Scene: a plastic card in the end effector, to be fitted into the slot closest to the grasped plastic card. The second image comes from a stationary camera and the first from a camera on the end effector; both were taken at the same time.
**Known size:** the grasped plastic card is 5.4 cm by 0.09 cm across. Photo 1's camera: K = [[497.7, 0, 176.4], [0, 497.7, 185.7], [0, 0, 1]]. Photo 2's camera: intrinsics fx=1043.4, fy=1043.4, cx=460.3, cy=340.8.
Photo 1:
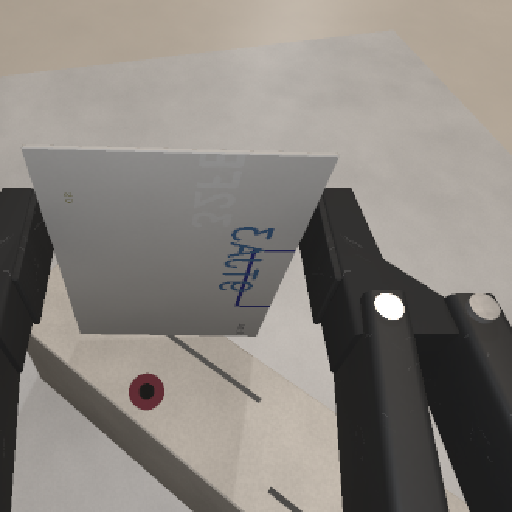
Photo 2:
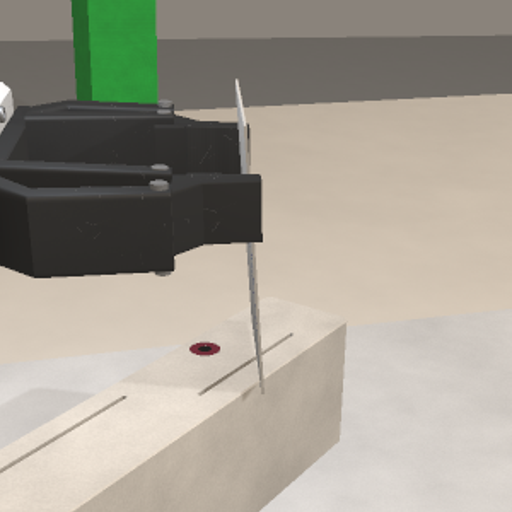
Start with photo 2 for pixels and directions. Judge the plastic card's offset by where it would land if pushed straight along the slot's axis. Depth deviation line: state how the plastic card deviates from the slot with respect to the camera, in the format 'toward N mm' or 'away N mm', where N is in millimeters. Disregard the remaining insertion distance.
away 4.5 mm
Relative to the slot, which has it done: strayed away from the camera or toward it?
away
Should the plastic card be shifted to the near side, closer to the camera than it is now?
Yes
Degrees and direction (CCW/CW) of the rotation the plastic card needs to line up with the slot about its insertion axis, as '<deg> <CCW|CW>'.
37 CW
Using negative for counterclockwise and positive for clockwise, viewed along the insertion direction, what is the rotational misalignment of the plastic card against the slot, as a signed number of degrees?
-37°
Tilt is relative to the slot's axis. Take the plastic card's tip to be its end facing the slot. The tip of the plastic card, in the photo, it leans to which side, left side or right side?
right
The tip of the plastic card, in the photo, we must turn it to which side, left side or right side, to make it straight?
left
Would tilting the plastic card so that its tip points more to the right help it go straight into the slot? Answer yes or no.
no
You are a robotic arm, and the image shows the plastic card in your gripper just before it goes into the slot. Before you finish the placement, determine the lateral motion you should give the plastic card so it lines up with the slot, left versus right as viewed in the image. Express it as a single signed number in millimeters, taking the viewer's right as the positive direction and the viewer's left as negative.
-2.9 mm
